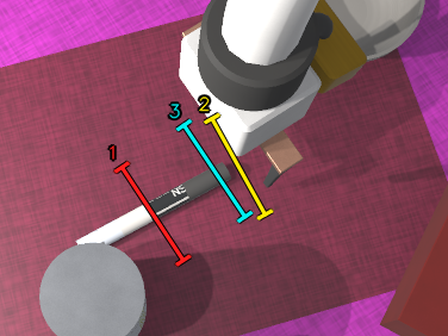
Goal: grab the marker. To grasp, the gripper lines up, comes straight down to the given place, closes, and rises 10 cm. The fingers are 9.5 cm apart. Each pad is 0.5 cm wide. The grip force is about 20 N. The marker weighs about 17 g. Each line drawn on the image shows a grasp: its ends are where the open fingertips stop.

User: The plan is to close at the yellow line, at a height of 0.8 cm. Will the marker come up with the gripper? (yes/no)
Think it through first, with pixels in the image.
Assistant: Open fingertips: (211, 118) and (265, 214)
Way in: clear.
Between the pads: nothing. They close 0.8 cm to the side of it.
Answer: no
